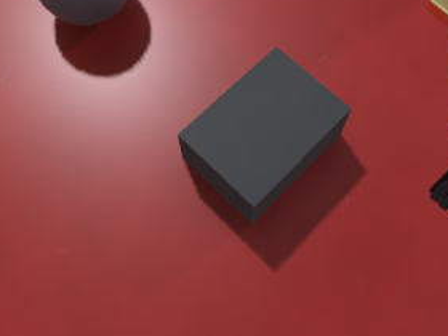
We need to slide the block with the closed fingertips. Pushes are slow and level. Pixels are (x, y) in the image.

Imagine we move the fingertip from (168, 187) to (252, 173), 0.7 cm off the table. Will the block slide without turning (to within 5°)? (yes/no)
no
